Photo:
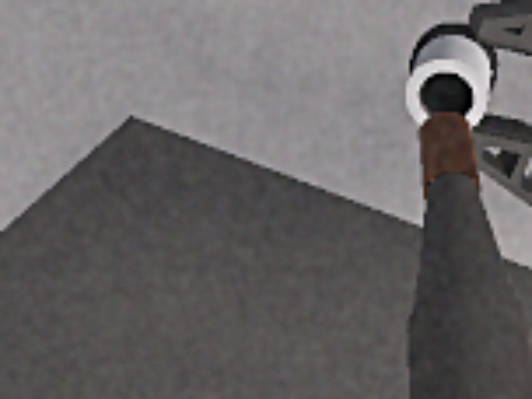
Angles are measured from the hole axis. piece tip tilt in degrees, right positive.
-12
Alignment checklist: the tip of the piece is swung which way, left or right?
left
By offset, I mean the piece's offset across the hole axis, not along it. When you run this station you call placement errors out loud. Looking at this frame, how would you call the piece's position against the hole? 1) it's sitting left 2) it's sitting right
2
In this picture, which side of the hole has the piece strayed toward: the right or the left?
It has strayed toward the right.
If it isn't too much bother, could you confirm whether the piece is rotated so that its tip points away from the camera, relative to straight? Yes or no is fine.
No
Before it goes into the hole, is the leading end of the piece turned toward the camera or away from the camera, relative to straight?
toward
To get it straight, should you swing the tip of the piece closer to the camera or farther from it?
farther
